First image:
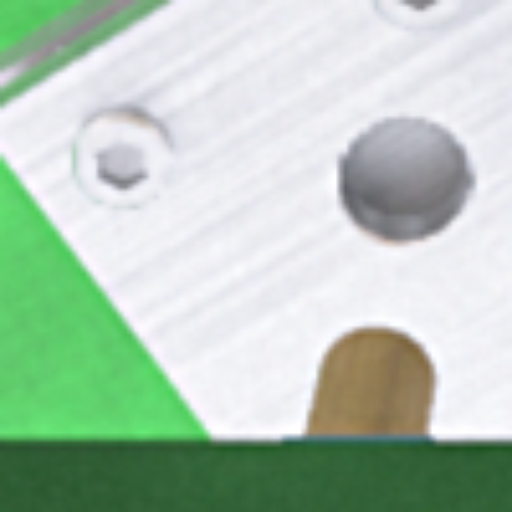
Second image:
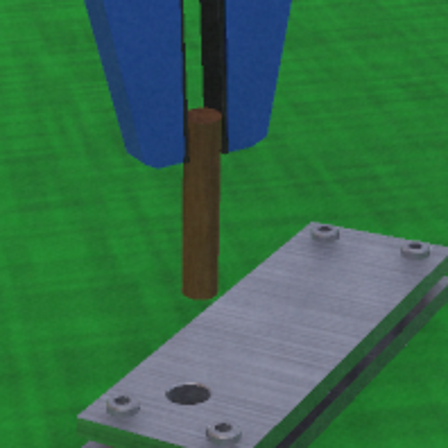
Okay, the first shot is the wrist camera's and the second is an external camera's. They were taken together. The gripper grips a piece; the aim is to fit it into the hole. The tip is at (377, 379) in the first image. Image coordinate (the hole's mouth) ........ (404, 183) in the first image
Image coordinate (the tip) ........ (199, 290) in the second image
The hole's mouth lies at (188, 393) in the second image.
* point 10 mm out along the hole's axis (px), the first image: (406, 263)
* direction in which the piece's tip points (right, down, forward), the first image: [0.10, -0.54, 0.84]
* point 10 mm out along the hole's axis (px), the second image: (186, 339)
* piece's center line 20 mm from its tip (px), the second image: (201, 179)
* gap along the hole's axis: 18.9 mm
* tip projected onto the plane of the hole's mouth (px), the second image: (203, 394)
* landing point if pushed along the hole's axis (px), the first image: (375, 218)

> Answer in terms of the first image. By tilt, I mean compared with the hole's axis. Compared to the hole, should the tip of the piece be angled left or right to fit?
Left.

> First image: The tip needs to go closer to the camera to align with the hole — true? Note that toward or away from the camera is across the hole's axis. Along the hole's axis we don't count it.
yes

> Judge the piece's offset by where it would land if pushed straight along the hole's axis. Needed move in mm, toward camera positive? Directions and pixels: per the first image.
2.0 mm

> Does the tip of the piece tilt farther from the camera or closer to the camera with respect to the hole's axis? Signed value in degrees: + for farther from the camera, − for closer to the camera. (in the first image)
+0.2

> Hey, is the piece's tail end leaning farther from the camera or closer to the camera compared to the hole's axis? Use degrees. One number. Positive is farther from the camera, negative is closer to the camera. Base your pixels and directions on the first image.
-0.2

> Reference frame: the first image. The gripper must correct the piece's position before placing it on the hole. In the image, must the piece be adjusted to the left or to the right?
To the right
